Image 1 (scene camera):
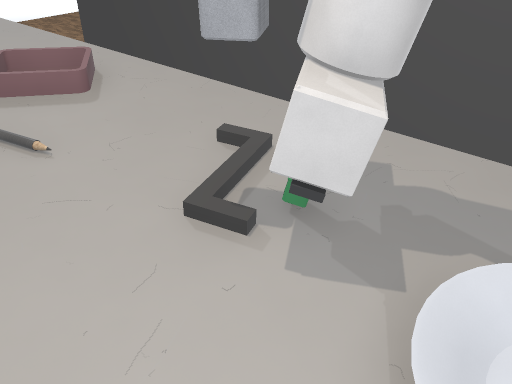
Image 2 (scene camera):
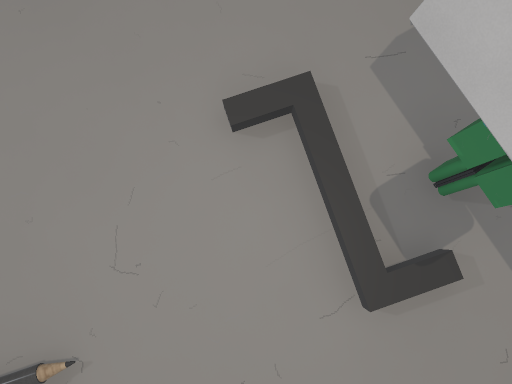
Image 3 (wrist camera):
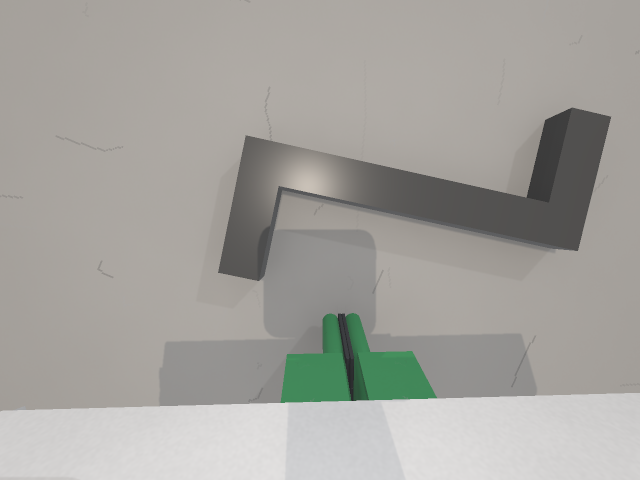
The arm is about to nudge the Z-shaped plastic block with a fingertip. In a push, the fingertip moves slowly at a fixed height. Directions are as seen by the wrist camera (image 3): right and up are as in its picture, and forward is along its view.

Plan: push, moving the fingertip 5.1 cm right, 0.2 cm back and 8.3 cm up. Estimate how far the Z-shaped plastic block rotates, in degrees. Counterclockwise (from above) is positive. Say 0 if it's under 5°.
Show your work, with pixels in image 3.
The push goes from (341, 334) to (479, 113).
In image 3, it goes mostly up.
The center of mass is at (409, 196).
The push's line passes right of the center of mass.
Pushing up, right of the center of mass, turns it counterclockwise.
Answer: 13

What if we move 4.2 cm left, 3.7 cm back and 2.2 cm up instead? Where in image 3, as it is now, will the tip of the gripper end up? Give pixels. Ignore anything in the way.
(186, 294)

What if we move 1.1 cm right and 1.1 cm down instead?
(369, 363)
